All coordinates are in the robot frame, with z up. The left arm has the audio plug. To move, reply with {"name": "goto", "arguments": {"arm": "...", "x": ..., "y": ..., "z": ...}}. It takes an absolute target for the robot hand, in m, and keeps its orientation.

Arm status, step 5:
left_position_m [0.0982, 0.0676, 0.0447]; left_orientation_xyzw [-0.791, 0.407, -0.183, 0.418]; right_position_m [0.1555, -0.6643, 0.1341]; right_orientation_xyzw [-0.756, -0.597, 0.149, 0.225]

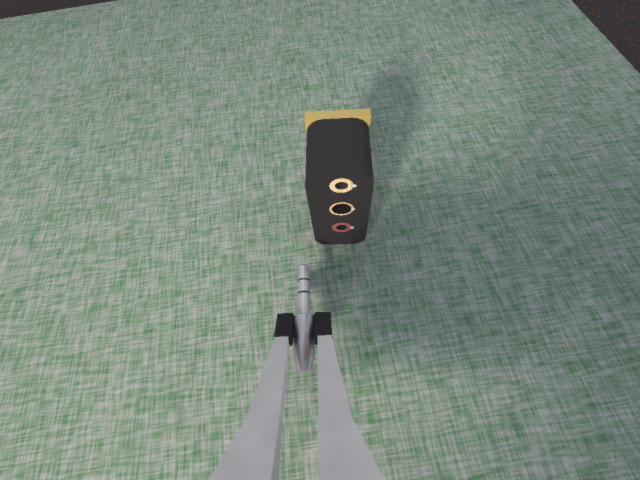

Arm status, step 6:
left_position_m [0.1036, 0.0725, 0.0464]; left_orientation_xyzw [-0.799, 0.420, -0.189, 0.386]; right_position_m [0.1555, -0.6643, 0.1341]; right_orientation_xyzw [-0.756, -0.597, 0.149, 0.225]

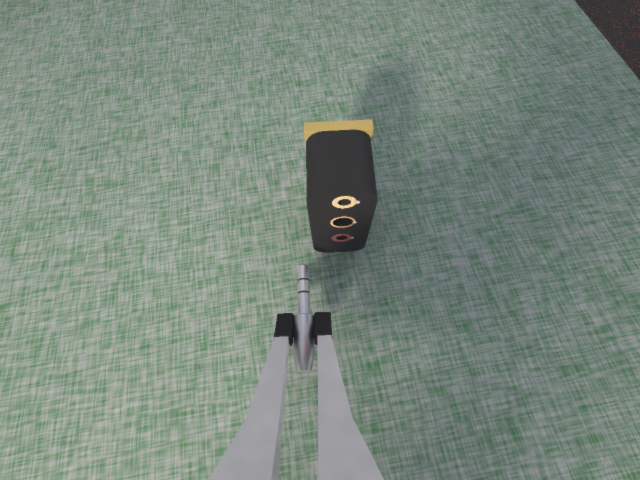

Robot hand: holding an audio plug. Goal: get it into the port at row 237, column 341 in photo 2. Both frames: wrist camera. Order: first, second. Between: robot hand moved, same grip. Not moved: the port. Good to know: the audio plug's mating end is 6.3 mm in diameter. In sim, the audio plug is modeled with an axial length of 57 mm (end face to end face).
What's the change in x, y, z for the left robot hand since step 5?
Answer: [0.0054, 0.0049, 0.0017]
